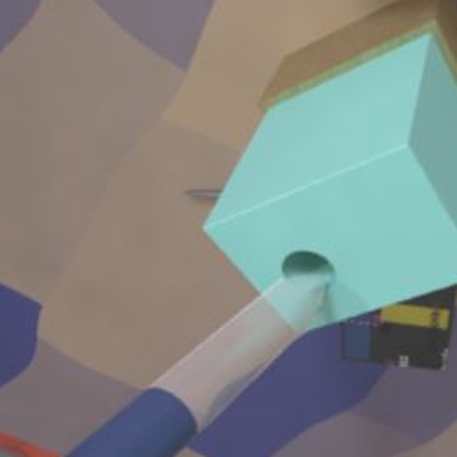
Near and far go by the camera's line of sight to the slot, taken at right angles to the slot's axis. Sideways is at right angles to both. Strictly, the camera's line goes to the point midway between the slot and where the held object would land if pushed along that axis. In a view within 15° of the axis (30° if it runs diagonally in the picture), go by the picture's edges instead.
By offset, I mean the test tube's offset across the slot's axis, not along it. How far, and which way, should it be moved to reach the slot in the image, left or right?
3.4 mm left

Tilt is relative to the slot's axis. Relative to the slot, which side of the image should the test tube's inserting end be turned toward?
Left

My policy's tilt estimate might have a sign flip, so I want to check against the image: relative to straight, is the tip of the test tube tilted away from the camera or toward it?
The tip is tilted away from the camera.

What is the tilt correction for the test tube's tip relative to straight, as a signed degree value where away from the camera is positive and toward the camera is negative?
-4°
